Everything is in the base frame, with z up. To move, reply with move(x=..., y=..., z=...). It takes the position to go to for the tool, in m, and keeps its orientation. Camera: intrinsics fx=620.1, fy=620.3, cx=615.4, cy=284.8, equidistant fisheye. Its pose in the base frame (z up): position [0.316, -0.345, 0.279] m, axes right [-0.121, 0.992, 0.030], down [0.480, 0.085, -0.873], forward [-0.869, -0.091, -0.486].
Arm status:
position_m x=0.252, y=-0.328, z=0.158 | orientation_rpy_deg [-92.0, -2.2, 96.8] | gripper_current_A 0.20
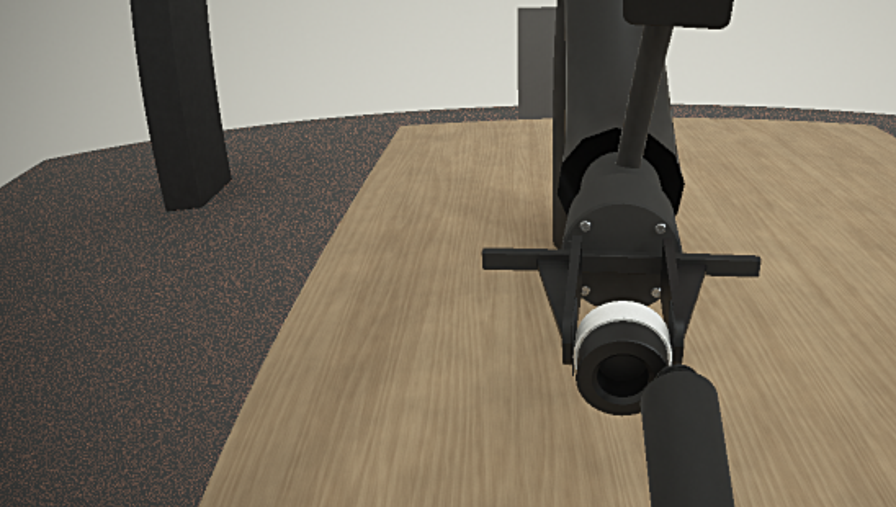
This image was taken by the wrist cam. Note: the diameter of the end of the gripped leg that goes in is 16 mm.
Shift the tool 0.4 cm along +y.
move(x=0.252, y=-0.324, z=0.158)

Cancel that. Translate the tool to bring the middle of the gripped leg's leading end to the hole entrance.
move(x=0.253, y=-0.346, z=0.157)
